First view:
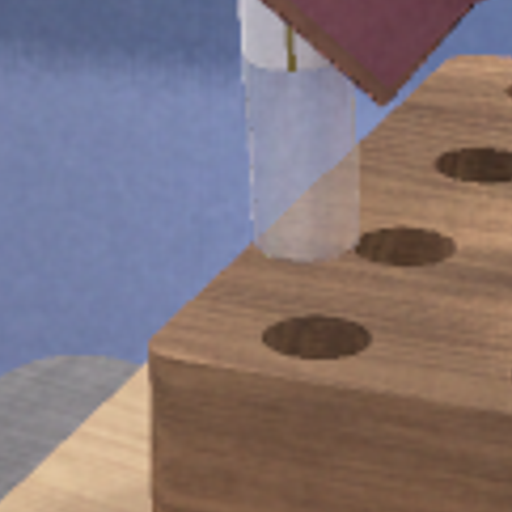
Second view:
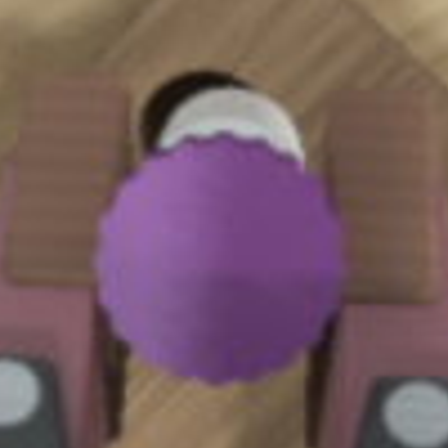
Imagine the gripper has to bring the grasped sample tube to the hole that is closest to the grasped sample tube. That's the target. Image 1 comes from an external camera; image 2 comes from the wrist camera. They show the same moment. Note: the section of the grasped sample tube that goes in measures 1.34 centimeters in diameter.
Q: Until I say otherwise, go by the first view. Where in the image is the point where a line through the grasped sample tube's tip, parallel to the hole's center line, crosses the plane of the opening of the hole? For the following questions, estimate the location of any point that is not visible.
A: (307, 330)
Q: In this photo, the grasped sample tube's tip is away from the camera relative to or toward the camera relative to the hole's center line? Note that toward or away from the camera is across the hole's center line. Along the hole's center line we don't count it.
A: away
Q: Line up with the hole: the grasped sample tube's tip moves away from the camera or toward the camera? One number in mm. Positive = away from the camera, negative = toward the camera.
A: -2
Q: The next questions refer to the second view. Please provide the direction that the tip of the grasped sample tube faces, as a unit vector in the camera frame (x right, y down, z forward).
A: [0.01, -0.22, 0.98]
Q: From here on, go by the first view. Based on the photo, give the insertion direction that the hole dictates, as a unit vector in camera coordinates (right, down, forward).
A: [-0.04, 0.87, 0.50]
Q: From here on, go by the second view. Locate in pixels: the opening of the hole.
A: (205, 138)
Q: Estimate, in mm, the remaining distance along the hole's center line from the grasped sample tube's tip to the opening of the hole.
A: 12 mm
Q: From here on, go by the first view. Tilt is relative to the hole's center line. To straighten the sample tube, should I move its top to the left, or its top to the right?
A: Top to the right
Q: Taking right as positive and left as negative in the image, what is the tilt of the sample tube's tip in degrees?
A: 3°
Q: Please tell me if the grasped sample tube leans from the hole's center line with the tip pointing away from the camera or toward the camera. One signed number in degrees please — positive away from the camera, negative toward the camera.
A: 1
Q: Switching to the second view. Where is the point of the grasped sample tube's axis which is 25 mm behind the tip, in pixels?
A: (225, 199)
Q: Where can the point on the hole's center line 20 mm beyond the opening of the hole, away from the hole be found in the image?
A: (198, 178)
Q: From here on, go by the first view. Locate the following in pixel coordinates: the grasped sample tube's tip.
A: (307, 245)
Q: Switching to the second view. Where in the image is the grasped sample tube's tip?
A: (230, 157)
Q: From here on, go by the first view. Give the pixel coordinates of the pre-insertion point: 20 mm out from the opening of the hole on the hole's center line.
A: (318, 189)
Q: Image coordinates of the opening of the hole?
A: (317, 337)
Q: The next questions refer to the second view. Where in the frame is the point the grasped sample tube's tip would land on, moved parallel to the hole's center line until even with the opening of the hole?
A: (231, 135)
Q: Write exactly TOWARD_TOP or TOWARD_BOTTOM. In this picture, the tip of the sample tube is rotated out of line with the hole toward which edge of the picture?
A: TOWARD_BOTTOM
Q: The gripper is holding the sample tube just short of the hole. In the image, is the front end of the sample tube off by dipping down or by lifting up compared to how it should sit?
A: down
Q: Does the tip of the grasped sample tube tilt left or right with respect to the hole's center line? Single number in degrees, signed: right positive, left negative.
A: 0
